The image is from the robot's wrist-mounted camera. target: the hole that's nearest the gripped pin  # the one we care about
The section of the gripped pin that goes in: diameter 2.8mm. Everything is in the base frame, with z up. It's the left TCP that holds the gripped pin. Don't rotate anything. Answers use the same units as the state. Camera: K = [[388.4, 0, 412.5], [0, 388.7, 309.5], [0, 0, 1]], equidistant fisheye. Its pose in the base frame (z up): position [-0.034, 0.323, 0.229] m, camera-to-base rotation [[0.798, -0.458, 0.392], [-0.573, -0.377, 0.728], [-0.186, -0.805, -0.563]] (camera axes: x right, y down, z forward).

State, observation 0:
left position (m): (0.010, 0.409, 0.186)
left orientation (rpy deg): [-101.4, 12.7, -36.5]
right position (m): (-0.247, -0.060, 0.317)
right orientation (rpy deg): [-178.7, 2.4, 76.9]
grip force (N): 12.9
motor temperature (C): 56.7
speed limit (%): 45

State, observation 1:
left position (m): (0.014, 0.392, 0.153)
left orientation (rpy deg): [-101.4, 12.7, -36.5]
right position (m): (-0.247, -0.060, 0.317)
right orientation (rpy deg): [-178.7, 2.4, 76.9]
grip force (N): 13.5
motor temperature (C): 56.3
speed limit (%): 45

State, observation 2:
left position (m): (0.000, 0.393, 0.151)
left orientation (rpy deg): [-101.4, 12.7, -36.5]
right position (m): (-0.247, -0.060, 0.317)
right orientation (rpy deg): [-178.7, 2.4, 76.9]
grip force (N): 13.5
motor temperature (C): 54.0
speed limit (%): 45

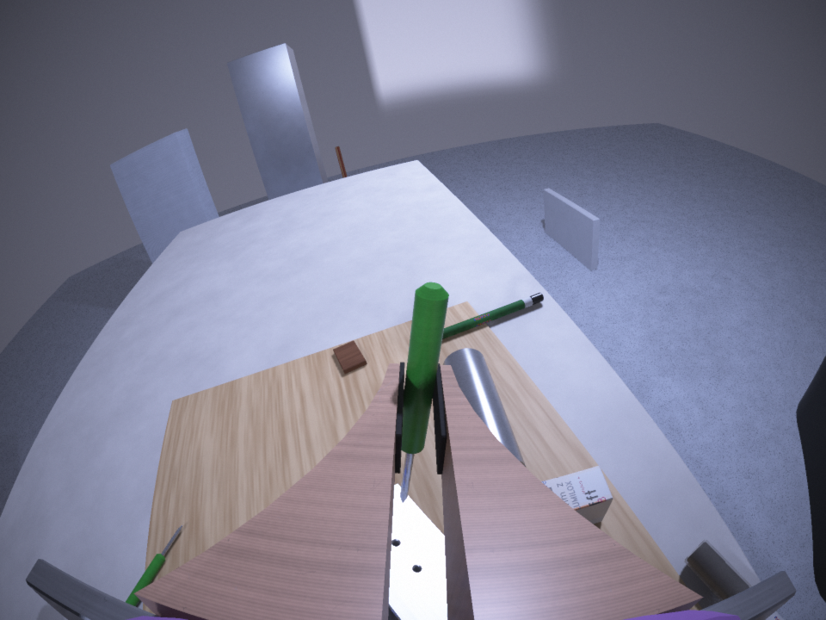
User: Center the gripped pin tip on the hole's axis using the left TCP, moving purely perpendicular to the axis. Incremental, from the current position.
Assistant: (-0.001, 0.001, 0.000)
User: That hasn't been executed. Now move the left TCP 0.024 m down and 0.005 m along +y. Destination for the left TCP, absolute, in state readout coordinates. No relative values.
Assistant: (0.000, 0.398, 0.127)
